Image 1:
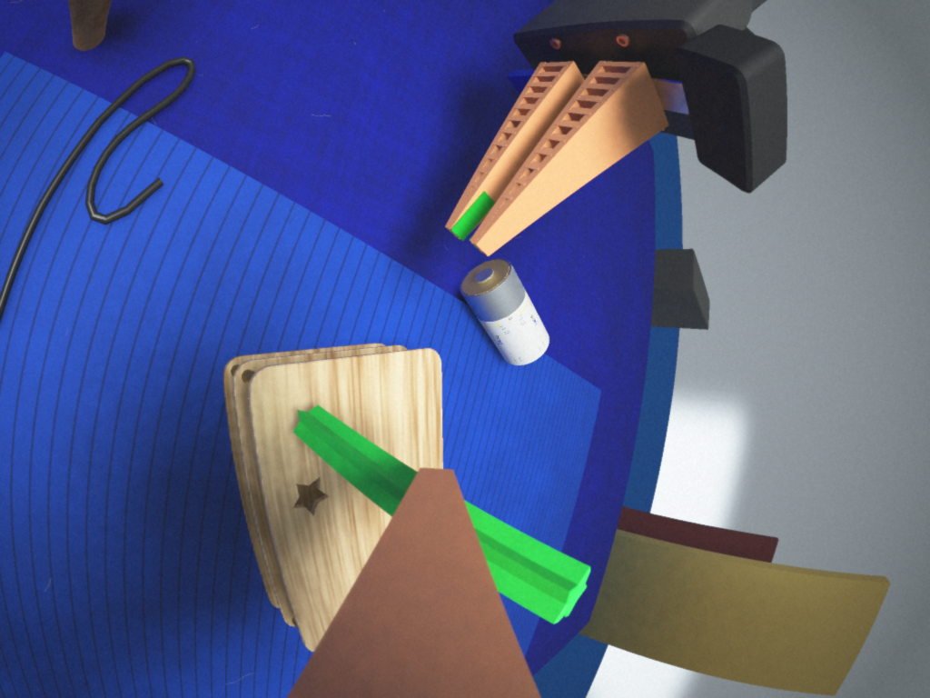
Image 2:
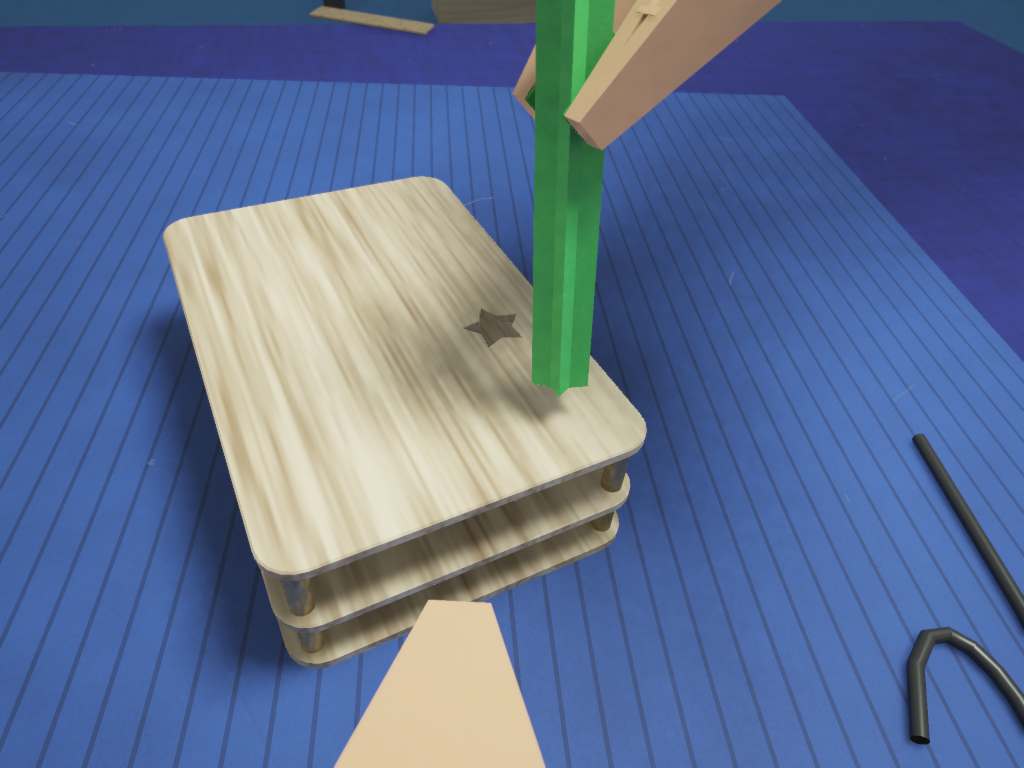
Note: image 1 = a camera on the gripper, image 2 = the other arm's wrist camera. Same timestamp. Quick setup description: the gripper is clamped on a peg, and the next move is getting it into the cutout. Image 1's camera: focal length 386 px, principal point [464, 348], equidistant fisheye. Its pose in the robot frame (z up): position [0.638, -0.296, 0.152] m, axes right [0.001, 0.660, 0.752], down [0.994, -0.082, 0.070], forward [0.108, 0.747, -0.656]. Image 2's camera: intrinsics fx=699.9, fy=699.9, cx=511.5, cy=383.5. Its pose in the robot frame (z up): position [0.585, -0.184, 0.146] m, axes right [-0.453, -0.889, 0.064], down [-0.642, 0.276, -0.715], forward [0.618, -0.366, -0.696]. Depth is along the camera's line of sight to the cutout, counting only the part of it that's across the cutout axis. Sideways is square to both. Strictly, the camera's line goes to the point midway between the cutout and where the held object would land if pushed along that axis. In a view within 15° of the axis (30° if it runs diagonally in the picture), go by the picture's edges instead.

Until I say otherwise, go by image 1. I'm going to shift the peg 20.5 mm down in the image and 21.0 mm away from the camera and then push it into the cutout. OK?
No. Tilt the peg's back end 6° up in the image and 6° toward the camera, pivoting on its leading end. Twist it 4° clockwise, as seen from its back end. Then make that move, and push it straight in.
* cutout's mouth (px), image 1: [310, 496]
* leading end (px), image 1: [308, 421]
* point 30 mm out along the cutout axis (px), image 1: [358, 533]
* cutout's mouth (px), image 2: [494, 326]
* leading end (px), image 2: [559, 380]
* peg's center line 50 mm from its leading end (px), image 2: [569, 139]
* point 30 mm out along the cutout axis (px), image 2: [501, 217]
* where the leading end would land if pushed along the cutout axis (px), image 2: [556, 405]
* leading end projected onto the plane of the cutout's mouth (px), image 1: [298, 416]
